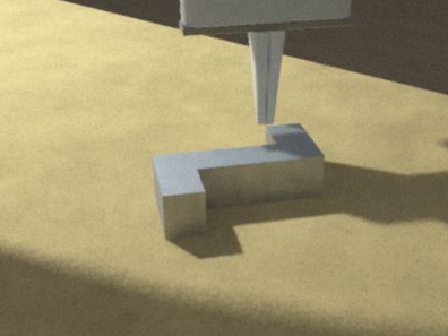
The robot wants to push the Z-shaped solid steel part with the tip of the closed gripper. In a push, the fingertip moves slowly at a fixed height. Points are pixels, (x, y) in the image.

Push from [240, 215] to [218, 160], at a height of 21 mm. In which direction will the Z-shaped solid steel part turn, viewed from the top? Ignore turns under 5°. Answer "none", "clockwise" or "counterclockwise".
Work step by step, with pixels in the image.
In the image, it goes mostly up.
The center of mass is at [238, 176]. Projected to the push's height, it's at [238, 170].
The push's line passes left of the center of mass.
Pushing up, left of the center of mass, turns it clockwise.
Answer: clockwise
